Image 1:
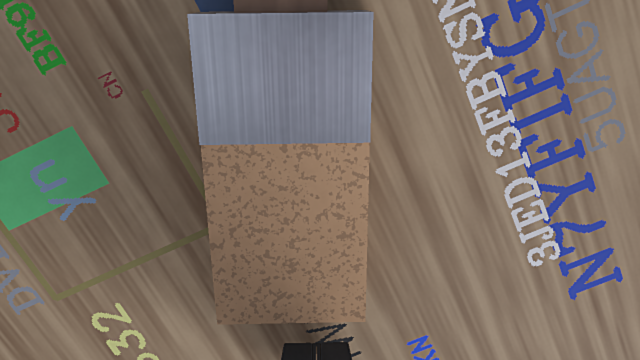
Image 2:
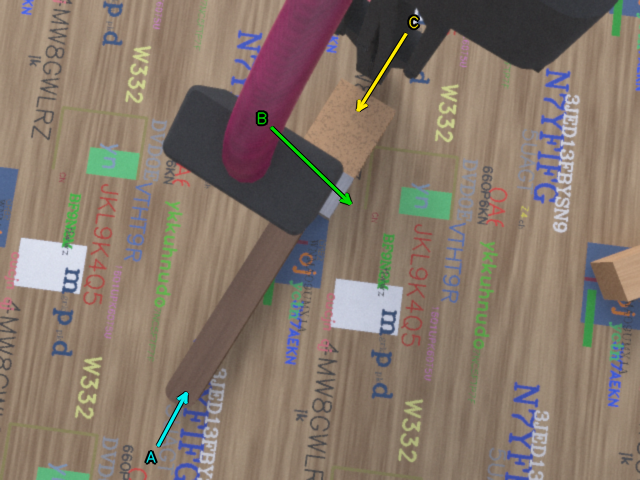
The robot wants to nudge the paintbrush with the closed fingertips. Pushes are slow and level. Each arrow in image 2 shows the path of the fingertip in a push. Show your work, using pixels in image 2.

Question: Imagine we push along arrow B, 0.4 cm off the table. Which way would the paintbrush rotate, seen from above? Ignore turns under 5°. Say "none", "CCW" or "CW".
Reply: Center of mass: (290, 221)
Path: (272, 128) to (349, 203)
Looking along the push, its line passes 3.1 cm left of the center of mass.
Pushing on the left turns it clockwise.
Answer: CW
